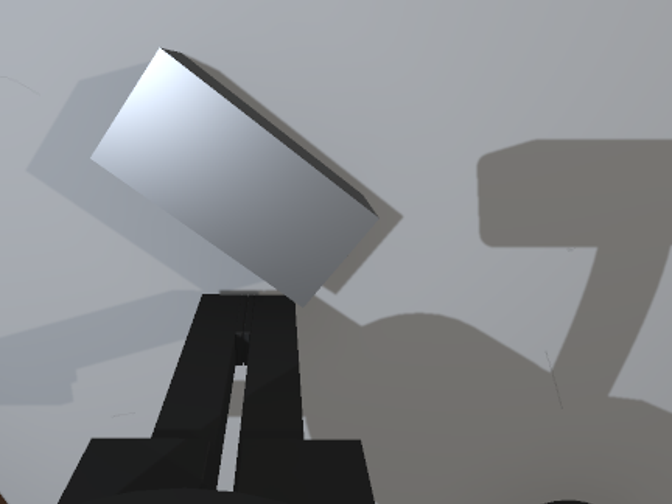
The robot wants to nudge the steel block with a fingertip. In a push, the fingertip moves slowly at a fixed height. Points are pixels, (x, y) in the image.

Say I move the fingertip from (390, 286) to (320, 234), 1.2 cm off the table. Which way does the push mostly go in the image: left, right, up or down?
left

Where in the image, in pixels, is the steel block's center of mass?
(241, 178)

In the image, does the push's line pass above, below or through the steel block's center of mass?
Through it

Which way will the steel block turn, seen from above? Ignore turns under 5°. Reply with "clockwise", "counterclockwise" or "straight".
straight
